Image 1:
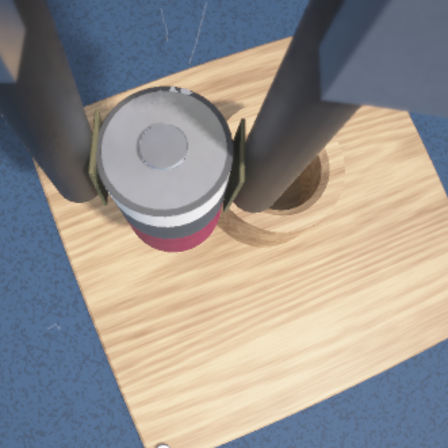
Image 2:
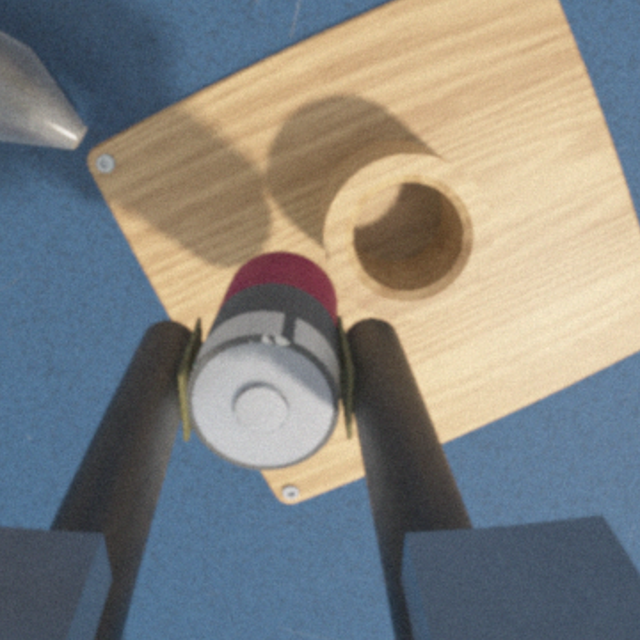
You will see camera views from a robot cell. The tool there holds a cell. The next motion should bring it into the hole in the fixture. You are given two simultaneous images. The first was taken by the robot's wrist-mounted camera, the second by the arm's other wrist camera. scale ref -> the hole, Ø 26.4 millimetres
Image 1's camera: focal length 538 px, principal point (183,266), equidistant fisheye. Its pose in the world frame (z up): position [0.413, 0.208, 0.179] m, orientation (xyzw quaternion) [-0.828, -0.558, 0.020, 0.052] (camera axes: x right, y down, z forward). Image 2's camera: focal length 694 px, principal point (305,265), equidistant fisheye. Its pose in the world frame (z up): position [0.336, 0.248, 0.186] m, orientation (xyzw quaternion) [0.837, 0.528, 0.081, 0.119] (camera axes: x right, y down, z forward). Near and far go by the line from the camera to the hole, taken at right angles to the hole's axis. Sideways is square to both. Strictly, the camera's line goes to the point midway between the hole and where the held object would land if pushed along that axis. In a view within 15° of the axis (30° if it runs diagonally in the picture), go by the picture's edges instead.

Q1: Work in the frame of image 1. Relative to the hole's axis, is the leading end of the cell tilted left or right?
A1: Right
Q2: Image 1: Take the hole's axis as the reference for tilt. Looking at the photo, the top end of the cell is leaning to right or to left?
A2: left
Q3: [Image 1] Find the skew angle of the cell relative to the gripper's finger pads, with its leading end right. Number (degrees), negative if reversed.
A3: 3
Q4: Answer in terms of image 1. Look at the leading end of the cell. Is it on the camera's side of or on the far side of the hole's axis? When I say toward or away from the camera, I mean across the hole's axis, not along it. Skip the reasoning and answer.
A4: Camera's side
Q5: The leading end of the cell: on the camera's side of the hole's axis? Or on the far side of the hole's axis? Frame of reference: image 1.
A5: Camera's side
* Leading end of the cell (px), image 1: (173,205)
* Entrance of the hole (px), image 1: (279,164)
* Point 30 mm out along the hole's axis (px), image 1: (304,127)
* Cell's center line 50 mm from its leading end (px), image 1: (163,148)
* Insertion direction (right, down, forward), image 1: [-0.02, 0.11, 0.99]
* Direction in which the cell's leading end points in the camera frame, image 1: [0.02, 0.10, 0.99]
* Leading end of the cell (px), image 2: (281,304)
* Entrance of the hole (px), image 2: (410,239)
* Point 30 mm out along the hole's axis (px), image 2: (434,278)
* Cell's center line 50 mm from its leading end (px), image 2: (261,407)
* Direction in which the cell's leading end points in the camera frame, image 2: [0.03, -0.29, 0.96]
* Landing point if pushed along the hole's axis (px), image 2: (281,301)
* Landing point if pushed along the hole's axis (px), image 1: (173,207)
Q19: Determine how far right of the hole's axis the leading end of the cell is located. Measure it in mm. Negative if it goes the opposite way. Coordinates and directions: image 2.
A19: -32.3
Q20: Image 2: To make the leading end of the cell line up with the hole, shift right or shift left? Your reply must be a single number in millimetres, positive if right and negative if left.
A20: 32.3
